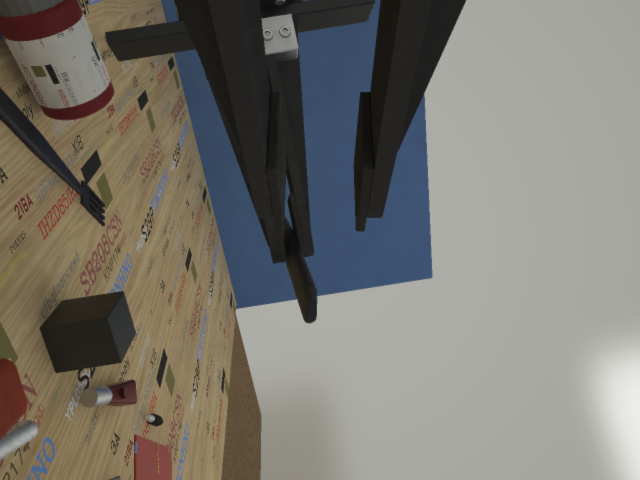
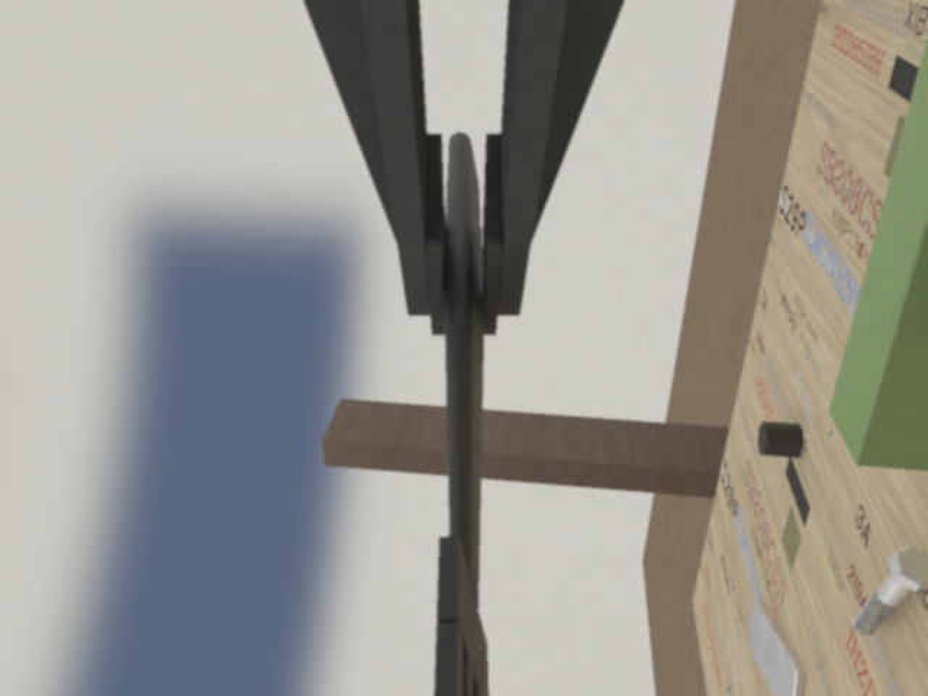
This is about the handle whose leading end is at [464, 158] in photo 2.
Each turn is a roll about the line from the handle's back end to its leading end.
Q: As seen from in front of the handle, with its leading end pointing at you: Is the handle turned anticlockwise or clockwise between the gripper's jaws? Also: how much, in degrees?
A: Clockwise, 10°
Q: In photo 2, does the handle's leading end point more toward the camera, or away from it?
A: Away
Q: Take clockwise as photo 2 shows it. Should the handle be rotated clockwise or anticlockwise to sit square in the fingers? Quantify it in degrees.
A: Clockwise, 10°
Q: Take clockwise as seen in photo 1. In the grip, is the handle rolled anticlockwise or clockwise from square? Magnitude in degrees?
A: Clockwise, 10°
